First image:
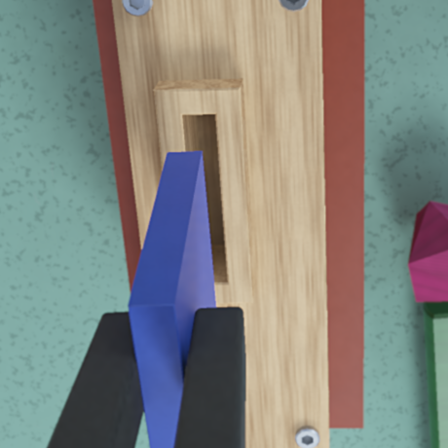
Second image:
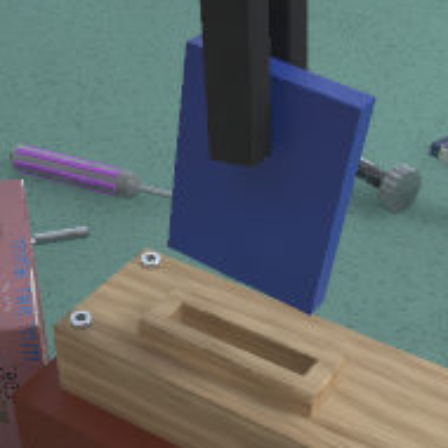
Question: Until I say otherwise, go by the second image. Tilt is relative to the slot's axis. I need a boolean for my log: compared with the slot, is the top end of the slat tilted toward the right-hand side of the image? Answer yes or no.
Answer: yes
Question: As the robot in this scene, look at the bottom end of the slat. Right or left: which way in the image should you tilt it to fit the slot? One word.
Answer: right
